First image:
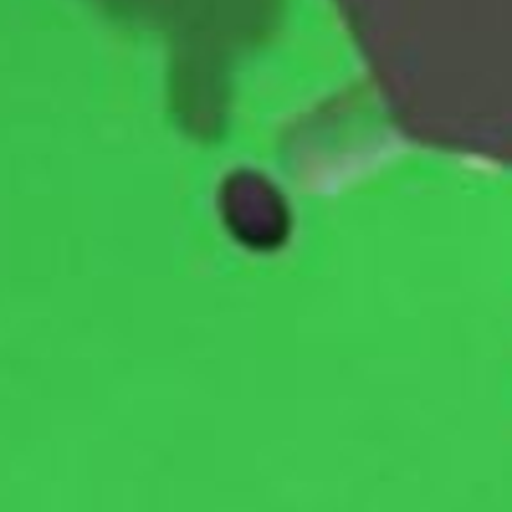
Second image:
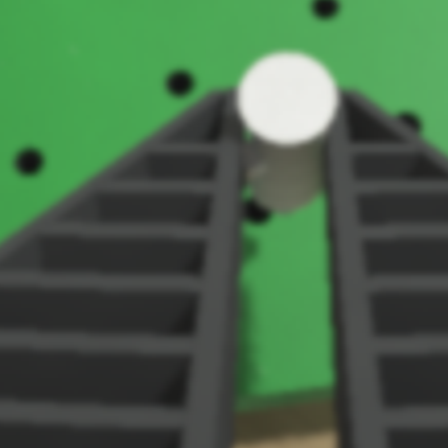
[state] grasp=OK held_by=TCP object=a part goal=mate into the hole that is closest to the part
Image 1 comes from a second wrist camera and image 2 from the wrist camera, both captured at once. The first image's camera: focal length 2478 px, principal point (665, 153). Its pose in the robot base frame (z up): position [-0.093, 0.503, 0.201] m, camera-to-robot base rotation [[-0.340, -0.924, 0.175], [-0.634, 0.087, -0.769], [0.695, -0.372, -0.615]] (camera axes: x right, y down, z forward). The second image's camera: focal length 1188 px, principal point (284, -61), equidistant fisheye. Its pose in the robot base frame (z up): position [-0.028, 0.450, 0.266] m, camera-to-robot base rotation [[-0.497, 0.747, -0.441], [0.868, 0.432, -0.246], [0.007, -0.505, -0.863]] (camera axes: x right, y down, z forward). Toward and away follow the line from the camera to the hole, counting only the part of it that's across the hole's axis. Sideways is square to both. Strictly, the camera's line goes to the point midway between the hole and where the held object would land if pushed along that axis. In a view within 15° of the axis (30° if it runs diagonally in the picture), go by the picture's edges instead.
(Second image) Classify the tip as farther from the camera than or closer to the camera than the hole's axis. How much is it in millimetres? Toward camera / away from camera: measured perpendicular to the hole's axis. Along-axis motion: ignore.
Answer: Closer, 1.6 mm

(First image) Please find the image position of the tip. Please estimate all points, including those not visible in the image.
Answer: (307, 158)

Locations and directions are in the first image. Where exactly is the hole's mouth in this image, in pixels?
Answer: (255, 210)

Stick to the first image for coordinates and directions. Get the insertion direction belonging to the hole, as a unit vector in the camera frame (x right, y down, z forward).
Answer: [-0.69, 0.37, 0.62]

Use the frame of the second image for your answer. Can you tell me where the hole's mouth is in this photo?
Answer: (257, 210)

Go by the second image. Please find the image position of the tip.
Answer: (284, 202)

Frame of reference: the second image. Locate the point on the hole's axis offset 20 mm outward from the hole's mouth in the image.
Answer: (255, 160)

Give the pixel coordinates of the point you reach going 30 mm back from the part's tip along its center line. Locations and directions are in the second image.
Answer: (287, 114)

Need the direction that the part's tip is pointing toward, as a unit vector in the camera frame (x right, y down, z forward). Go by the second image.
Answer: [-0.01, 0.51, 0.86]

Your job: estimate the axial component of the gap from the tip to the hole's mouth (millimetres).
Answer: 8.7 mm

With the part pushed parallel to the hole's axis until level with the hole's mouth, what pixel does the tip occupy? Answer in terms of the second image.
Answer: (284, 221)

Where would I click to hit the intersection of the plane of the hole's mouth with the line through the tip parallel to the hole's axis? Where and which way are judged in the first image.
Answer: (194, 227)
